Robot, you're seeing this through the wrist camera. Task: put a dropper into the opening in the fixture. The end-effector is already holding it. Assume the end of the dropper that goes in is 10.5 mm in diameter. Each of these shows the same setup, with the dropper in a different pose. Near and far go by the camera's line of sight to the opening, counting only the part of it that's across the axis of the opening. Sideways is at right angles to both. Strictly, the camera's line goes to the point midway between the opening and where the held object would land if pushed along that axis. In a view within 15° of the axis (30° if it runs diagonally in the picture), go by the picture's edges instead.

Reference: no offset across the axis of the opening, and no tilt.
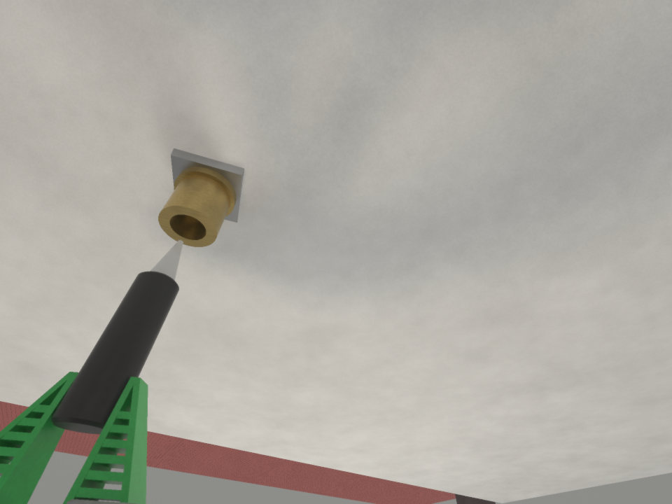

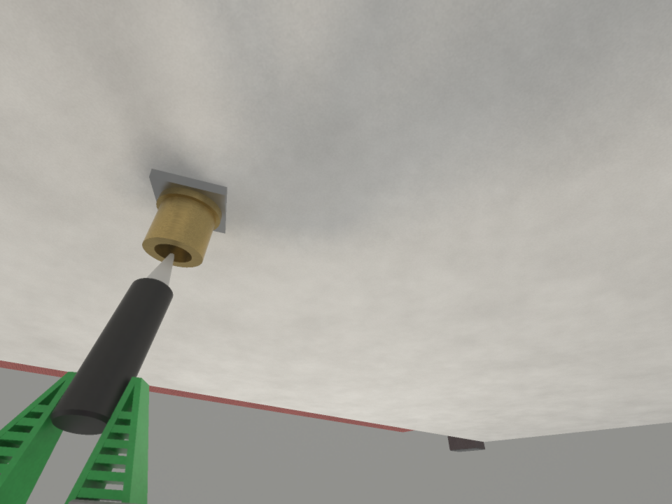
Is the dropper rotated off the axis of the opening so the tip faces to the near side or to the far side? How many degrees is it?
19° to the far side
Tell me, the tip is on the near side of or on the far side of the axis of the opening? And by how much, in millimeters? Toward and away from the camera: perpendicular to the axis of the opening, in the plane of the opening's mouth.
0.8 mm to the far side
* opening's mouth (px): (173, 253)
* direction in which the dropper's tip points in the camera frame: [-0.06, -0.65, 0.76]

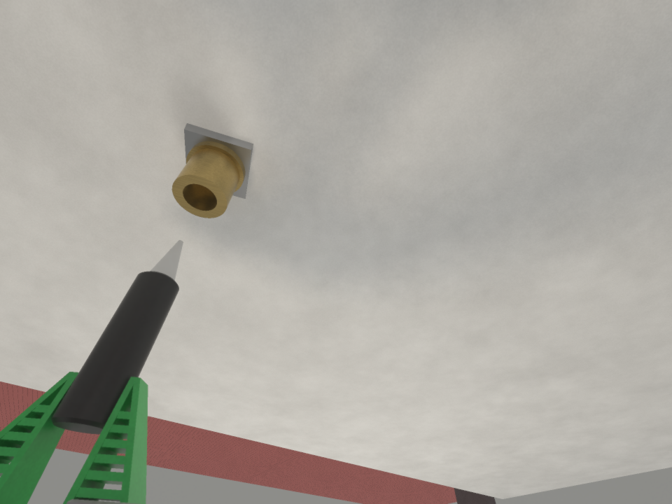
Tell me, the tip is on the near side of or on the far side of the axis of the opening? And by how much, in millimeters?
4.5 mm to the far side
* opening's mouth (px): (200, 197)
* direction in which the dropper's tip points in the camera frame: [0.05, -0.75, 0.66]

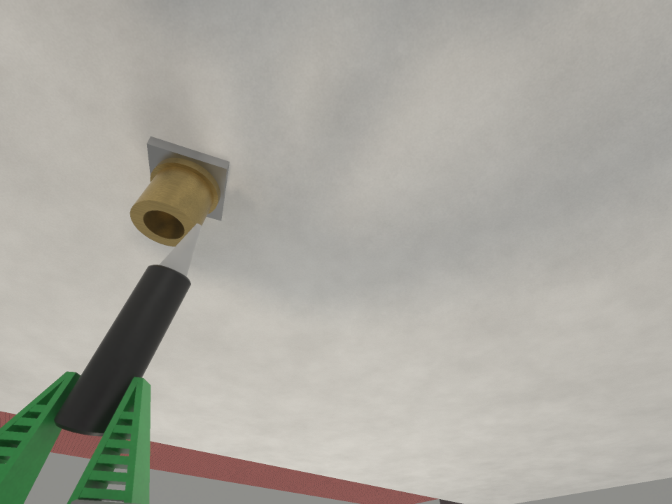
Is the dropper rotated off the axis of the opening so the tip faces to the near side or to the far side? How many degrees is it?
18° to the near side
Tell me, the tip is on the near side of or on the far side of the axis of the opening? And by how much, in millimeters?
12.2 mm to the near side
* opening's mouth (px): (164, 225)
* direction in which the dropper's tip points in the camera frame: [0.26, -0.85, 0.45]

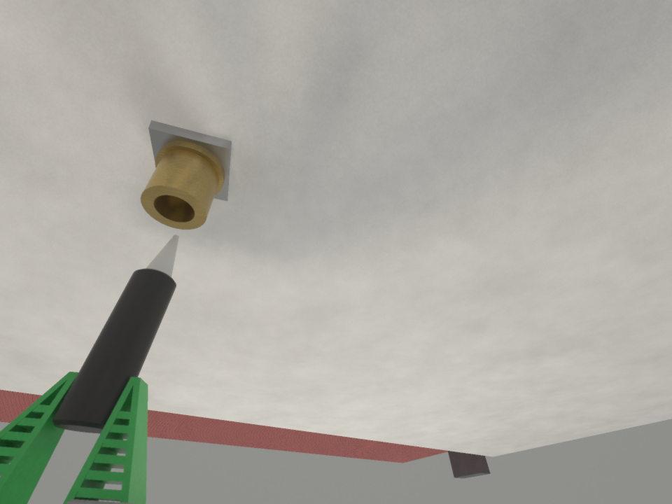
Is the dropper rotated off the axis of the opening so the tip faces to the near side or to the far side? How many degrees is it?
0°
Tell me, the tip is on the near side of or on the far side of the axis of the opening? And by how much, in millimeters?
7.5 mm to the far side
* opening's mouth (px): (174, 209)
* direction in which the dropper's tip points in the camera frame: [0.04, -0.79, 0.62]

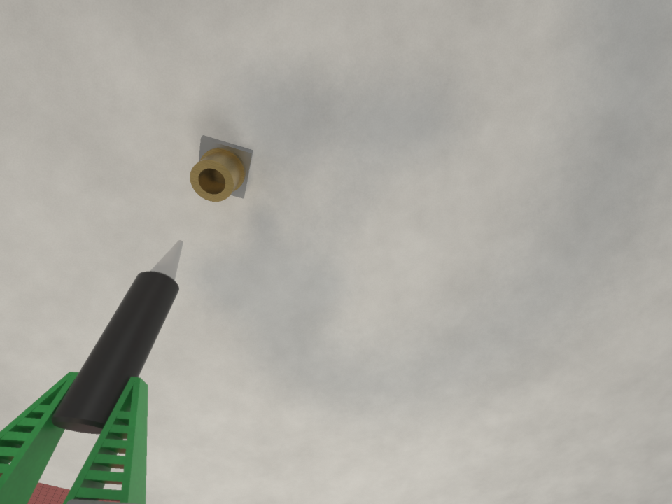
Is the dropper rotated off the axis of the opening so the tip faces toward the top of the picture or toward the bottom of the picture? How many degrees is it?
18° up
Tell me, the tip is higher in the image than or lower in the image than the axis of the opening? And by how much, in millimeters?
7.4 mm lower
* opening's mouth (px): (212, 181)
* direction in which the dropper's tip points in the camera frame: [0.05, -0.75, 0.66]

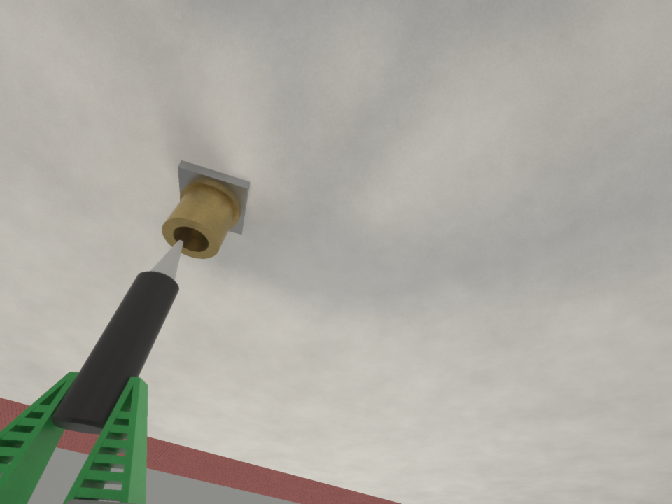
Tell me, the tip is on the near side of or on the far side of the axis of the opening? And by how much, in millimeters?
1.7 mm to the near side
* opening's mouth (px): (191, 239)
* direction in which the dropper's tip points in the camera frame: [0.05, -0.75, 0.66]
